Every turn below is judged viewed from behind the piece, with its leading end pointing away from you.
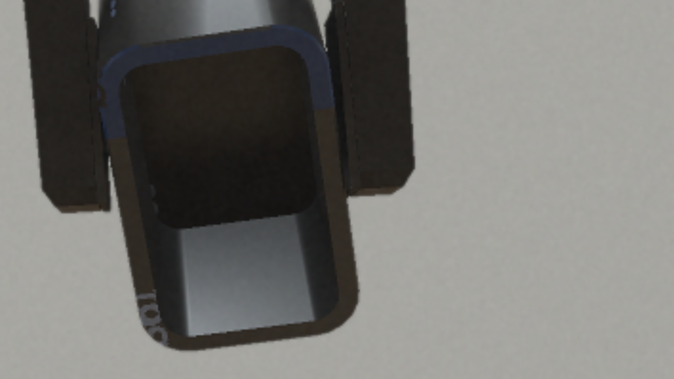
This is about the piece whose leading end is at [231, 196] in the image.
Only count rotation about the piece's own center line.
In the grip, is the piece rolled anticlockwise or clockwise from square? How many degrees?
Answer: Clockwise, 5 degrees
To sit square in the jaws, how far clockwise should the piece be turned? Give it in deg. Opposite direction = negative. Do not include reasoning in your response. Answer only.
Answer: -5
